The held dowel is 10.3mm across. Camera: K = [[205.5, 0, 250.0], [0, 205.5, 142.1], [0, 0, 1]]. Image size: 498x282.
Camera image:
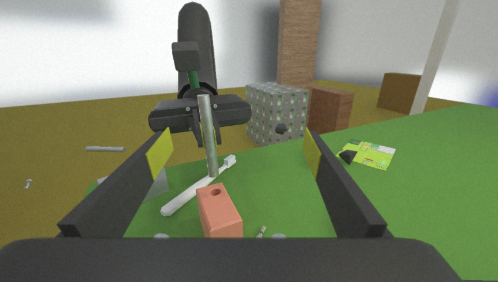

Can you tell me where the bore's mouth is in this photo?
(215, 191)

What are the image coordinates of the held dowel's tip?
(214, 175)

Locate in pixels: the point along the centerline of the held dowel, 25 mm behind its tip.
(210, 152)

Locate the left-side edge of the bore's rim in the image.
(209, 192)

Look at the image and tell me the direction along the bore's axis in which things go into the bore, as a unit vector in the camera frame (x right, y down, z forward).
[0.01, 0.91, 0.41]

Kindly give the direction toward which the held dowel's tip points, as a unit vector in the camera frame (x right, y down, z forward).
[0.05, 0.92, 0.38]

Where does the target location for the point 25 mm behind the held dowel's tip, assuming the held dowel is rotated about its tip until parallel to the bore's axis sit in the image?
(211, 152)

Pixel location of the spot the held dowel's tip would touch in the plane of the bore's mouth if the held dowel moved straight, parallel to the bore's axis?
(215, 194)

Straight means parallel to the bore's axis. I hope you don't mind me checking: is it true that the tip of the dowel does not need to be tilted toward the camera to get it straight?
Yes

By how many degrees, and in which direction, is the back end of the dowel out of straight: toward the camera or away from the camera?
3°, away from the camera

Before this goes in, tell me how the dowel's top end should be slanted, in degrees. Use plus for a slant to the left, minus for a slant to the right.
-2°

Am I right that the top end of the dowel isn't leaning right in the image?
Yes

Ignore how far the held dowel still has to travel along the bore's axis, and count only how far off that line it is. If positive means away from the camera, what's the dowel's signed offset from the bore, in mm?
-5 mm

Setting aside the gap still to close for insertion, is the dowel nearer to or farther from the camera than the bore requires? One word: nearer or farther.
nearer

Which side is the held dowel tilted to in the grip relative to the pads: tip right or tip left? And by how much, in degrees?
0°
